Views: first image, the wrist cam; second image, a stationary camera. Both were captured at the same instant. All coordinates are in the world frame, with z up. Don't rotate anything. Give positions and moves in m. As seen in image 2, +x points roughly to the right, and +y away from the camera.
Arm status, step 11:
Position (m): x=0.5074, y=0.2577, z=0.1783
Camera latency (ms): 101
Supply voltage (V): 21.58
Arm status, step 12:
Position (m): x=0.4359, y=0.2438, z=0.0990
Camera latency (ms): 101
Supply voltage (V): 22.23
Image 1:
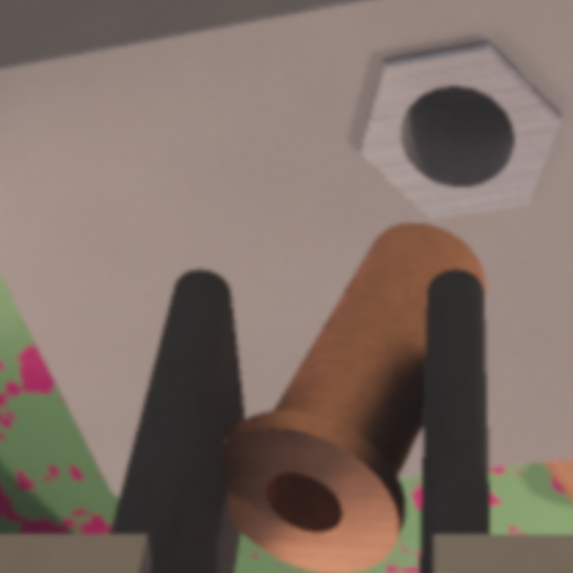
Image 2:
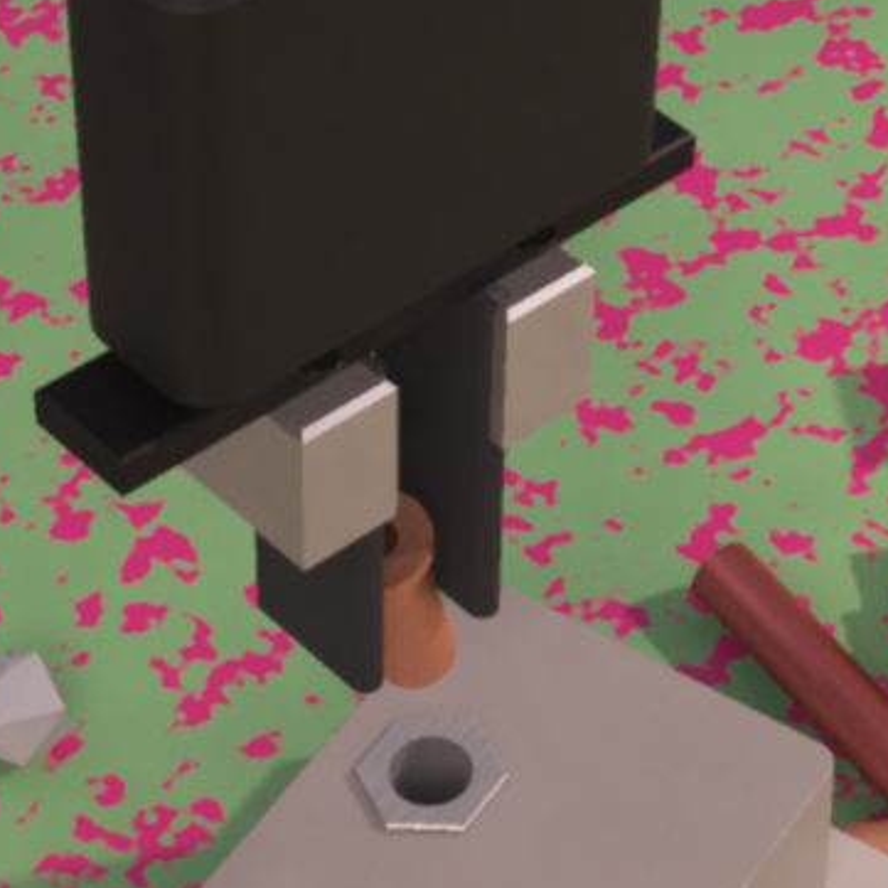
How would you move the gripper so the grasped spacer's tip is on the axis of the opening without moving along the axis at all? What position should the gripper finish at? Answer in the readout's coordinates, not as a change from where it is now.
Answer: x=0.4365, y=0.2431, z=0.0990
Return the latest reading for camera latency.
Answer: 101 ms
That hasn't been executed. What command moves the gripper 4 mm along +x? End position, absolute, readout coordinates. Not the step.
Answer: x=0.4399, y=0.2438, z=0.0990
